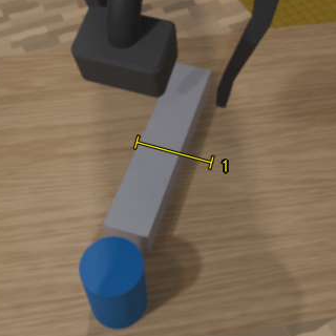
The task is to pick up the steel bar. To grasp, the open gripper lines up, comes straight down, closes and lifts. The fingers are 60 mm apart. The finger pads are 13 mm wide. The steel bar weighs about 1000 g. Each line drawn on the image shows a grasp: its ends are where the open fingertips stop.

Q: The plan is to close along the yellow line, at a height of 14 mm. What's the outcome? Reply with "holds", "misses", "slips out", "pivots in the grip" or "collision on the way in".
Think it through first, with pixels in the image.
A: Open fingertips: [136, 142] and [211, 162]
Way in: clear.
The fingers overlap it by 11 mm from their tips.
Width at the pads: 31 mm
Once gripped, the pads press on it head-on.
Weight: about 1000 g
Center of mass: [163, 148], 2 mm horizontally from the middle of where it's gripped
The pads can hold that.
Answer: holds
